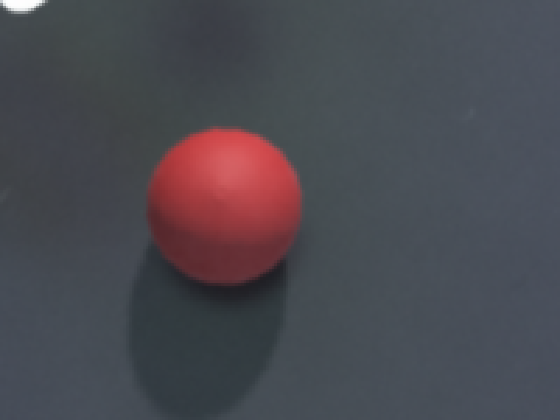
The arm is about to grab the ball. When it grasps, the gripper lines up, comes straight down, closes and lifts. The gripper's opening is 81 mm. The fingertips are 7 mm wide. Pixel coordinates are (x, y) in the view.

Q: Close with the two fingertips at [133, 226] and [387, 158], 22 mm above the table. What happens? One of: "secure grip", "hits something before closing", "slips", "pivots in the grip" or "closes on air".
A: secure grip
